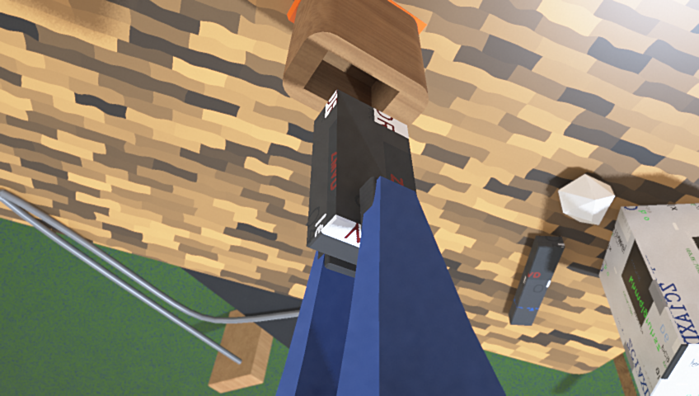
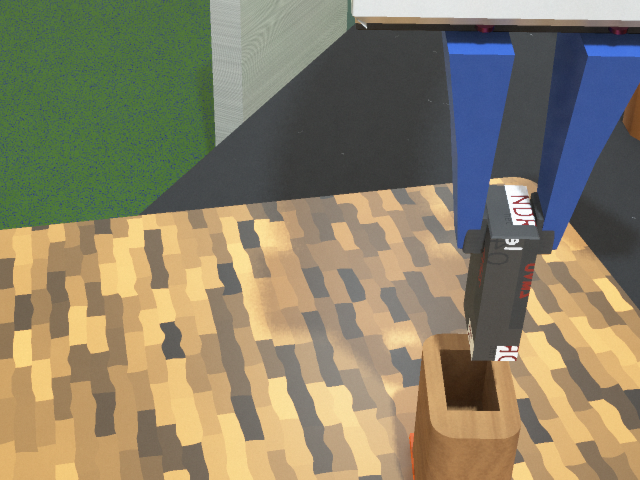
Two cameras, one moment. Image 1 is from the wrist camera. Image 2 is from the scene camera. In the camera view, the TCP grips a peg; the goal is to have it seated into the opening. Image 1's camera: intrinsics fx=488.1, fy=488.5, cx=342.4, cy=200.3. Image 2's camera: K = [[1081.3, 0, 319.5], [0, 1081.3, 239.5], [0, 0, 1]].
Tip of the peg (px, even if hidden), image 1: (360, 122)
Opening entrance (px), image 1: (351, 90)
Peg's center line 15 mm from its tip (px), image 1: (361, 153)
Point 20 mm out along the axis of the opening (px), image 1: (350, 124)
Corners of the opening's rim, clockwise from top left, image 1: (328, 50), (399, 91), (371, 124), (303, 88)
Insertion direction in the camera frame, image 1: [0.03, -0.73, 0.69]
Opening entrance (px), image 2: (468, 379)
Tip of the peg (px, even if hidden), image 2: (488, 333)
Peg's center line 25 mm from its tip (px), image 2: (498, 276)
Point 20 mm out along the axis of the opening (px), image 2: (474, 336)
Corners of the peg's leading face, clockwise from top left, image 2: (464, 307), (503, 307), (514, 361), (473, 360)
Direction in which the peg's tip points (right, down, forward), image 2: [-0.02, 0.78, 0.63]
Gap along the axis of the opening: 22.7 mm
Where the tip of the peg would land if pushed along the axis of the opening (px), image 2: (481, 382)
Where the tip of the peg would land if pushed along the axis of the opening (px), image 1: (361, 83)

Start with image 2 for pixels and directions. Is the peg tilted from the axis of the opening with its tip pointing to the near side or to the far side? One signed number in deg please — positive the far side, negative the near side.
1.8

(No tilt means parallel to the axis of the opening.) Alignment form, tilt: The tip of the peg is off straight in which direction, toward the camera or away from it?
The tip is off straight by 1.8° away from the camera.

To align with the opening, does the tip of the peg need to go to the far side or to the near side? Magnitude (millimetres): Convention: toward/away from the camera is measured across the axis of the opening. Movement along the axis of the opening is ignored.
0.4 mm to the far side

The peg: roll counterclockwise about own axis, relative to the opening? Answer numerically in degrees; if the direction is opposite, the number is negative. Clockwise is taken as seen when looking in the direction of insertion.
0.0

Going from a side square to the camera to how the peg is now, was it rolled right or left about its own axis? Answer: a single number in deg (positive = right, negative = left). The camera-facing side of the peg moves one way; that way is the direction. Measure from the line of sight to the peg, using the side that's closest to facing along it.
13.3

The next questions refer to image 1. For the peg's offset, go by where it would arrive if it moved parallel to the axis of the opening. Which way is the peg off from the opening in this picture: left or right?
right
